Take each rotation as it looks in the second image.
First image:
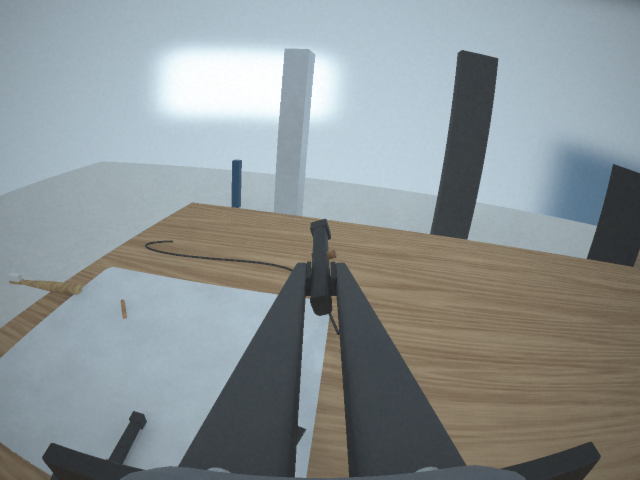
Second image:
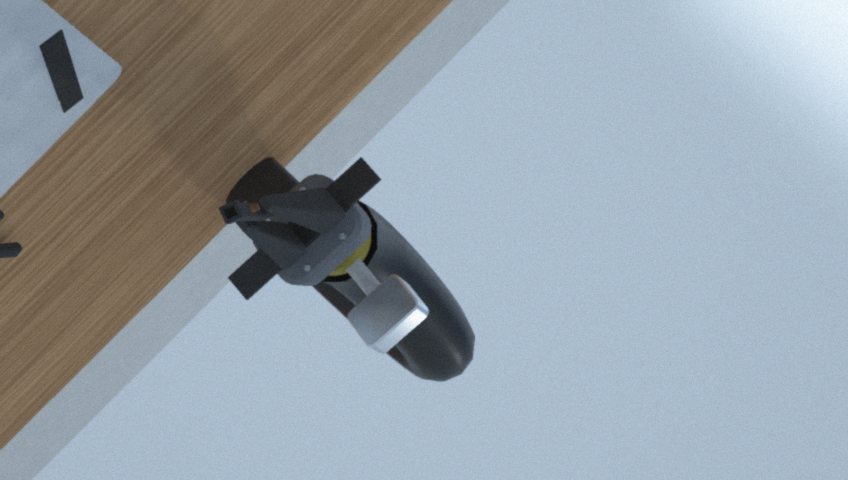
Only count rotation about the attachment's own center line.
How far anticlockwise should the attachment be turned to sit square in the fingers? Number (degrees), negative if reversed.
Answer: 17
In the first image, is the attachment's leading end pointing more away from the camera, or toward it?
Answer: Away
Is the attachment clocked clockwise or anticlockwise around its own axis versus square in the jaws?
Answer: Clockwise
